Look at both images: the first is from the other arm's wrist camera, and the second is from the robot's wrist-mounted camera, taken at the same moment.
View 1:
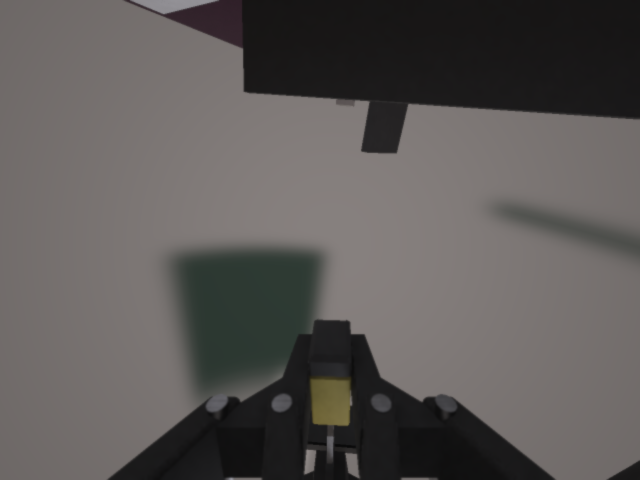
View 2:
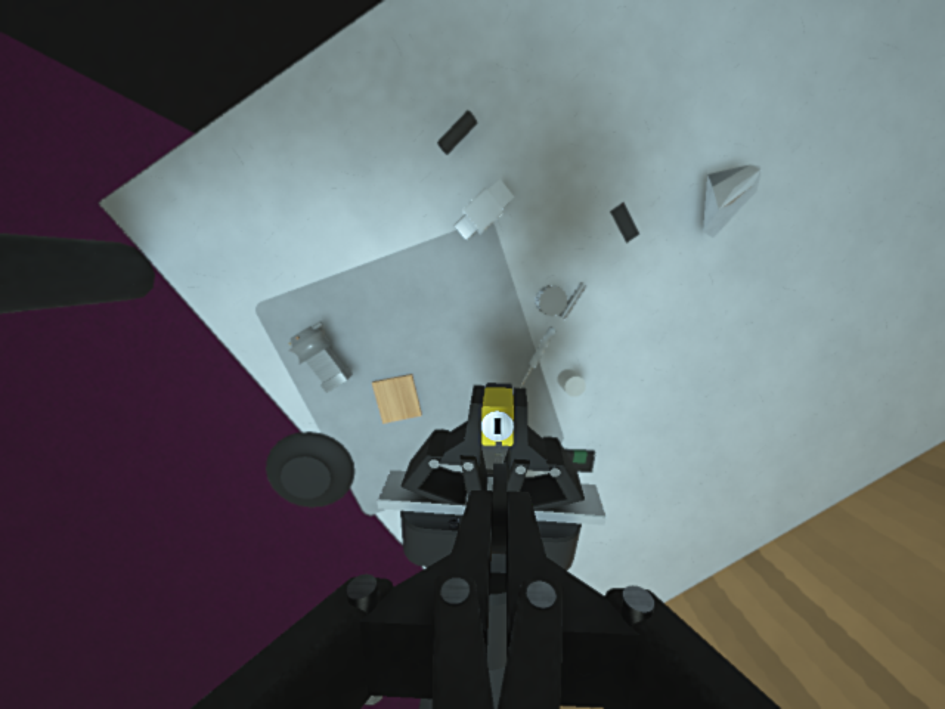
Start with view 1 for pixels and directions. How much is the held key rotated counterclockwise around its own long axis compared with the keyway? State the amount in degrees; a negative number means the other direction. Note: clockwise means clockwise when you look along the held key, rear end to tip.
0
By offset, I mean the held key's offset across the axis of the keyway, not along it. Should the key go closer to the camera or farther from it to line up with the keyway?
Closer
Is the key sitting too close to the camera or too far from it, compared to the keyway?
Too far
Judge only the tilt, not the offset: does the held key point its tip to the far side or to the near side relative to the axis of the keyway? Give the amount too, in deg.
far side, 2°
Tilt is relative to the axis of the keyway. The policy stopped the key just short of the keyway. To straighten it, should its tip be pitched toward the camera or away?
Its tip should be pitched toward the camera.
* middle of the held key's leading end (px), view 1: (330, 422)
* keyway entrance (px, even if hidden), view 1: (331, 399)
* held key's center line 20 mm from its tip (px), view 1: (330, 451)
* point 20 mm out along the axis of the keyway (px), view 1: (332, 430)
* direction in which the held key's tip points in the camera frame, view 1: [0.01, -0.92, -0.39]
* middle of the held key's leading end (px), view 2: (498, 443)
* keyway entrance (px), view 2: (497, 426)
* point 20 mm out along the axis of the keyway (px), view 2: (496, 451)
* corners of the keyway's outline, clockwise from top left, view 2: (494, 418), (501, 418), (501, 434), (493, 434)
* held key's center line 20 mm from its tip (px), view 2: (498, 478)
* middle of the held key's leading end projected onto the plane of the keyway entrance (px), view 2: (499, 423)
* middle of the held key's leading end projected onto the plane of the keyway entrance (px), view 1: (330, 396)
